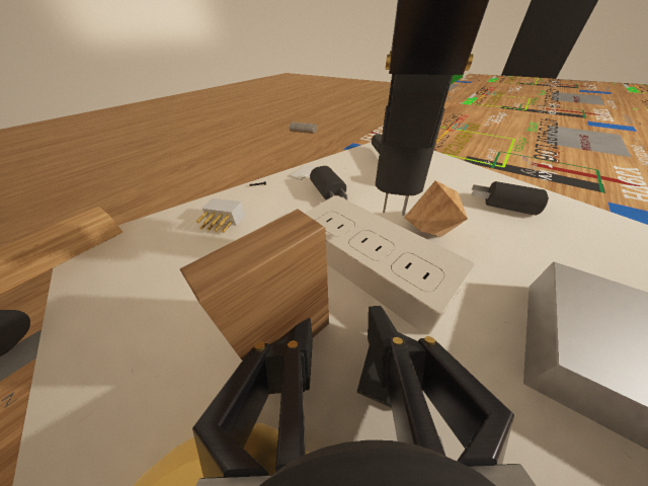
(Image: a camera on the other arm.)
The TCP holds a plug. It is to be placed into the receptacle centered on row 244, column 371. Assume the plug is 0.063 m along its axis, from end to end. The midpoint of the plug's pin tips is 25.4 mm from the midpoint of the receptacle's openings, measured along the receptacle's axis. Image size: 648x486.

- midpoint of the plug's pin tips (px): [393, 212]
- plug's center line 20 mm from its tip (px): [399, 184]
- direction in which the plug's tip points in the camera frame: [-0.02, 0.82, 0.57]
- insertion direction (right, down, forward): [0.02, 0.73, 0.69]
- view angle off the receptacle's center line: 47°
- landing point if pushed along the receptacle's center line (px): [387, 240]

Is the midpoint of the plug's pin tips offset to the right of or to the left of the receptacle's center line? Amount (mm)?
right, 11.2 mm

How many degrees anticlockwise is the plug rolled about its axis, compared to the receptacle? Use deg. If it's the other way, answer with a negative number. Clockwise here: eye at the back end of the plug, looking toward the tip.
30

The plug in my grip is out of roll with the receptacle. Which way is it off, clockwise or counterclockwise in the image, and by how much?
Counterclockwise, by 30°.

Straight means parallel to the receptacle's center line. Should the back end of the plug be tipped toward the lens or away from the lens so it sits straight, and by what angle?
Toward the lens, 9°

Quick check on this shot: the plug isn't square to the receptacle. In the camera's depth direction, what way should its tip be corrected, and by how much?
Away from the camera, 9°

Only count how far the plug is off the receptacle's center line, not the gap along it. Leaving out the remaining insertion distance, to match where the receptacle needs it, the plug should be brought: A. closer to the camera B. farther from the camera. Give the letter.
A
